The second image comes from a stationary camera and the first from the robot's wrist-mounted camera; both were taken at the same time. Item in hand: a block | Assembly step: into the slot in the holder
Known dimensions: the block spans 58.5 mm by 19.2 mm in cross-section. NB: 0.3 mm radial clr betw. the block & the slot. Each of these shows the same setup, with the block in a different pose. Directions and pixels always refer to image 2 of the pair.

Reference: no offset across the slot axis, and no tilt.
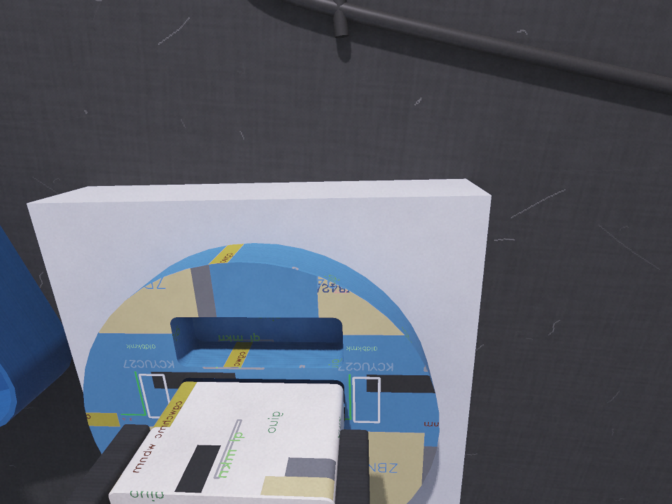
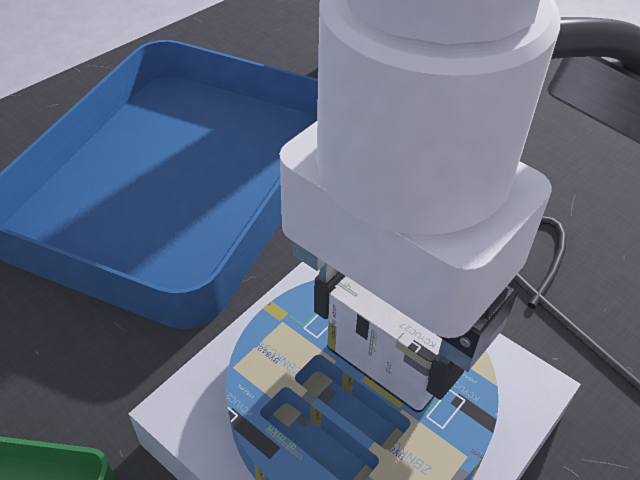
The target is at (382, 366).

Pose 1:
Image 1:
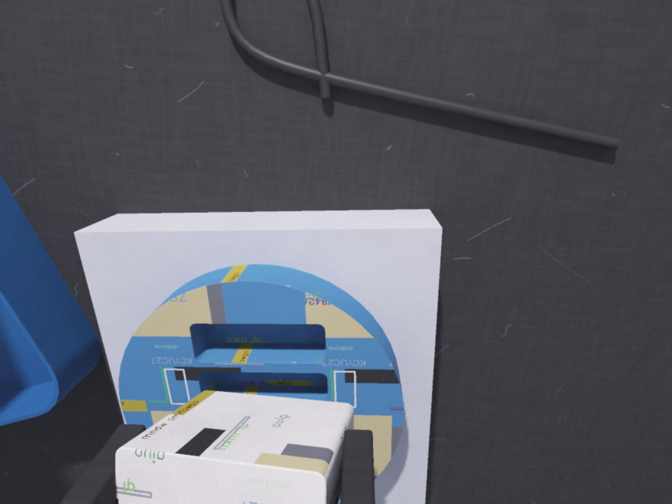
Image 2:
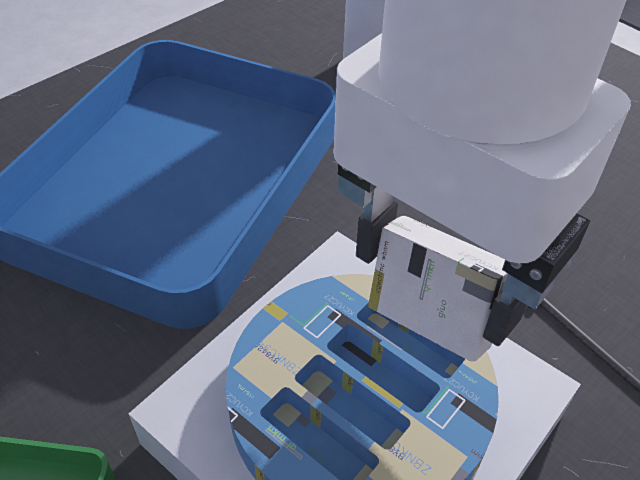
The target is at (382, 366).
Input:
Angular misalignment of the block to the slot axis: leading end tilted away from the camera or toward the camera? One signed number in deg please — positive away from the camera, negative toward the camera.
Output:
-20.4
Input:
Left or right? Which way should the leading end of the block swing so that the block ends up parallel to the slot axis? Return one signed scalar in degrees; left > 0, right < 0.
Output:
-1.4
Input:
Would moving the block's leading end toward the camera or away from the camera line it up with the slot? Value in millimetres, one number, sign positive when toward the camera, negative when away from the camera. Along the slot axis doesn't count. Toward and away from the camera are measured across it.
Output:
6.1
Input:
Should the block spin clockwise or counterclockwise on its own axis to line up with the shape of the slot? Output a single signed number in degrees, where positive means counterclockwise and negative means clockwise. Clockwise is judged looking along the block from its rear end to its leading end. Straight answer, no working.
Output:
-0.3
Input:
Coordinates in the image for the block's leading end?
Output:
(427, 325)
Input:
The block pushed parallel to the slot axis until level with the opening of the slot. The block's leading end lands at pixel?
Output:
(419, 363)
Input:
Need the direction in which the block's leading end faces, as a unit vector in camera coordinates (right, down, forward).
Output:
[-0.12, 0.87, 0.47]

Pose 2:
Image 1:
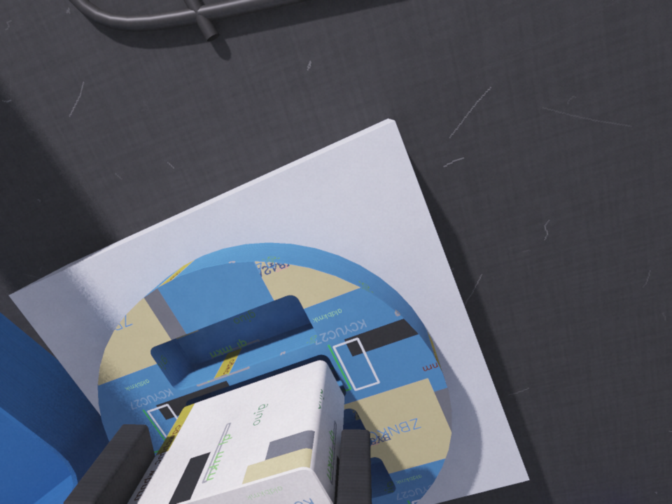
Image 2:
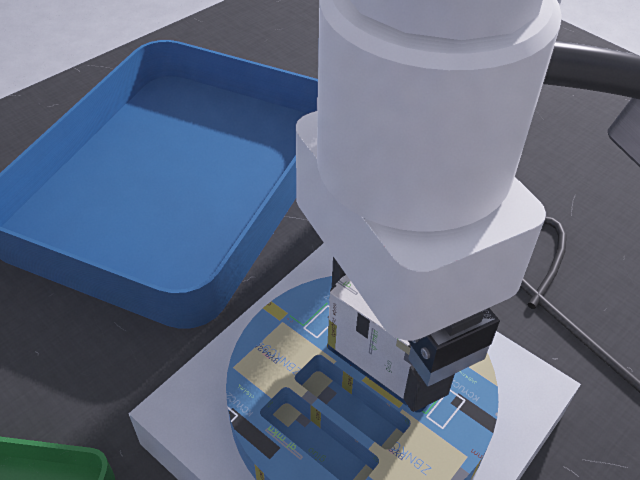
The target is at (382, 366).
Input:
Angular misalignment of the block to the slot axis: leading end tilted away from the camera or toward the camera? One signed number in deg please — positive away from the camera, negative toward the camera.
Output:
0.3
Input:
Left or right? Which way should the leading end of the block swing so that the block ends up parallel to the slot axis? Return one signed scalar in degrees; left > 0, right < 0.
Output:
-0.2
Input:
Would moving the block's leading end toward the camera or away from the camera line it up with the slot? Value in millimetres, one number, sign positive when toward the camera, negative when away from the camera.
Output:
0.1
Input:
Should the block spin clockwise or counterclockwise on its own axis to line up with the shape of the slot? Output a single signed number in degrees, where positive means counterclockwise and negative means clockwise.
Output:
0.0
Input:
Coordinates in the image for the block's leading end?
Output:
(382, 363)
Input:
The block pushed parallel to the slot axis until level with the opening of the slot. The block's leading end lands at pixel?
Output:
(382, 366)
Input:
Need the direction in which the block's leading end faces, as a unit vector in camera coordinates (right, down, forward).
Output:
[-0.02, 0.66, 0.75]

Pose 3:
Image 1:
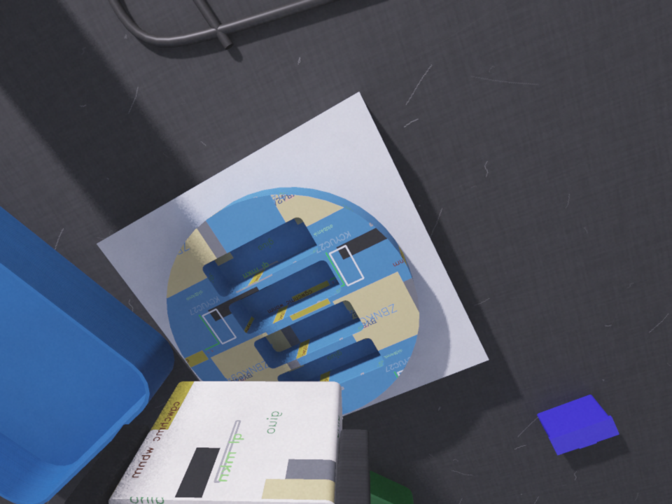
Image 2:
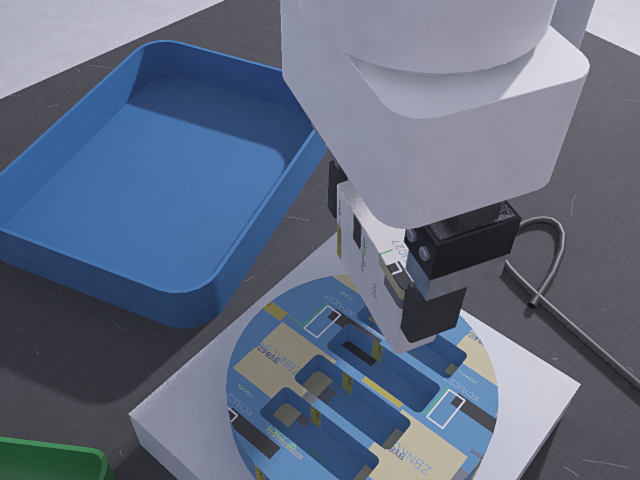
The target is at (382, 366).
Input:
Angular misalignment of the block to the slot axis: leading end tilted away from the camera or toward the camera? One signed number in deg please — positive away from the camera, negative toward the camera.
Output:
2.4
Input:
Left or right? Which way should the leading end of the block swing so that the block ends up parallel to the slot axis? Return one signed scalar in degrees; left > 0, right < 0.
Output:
1.6
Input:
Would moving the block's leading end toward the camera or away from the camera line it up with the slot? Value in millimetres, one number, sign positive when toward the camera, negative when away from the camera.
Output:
-7.3
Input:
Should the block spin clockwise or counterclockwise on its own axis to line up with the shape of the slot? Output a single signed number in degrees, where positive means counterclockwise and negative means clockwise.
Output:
26.7
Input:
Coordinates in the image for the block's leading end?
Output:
(383, 293)
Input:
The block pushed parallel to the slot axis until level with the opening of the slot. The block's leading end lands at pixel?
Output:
(372, 377)
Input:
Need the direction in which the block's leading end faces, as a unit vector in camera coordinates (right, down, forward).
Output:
[0.02, 0.64, 0.77]
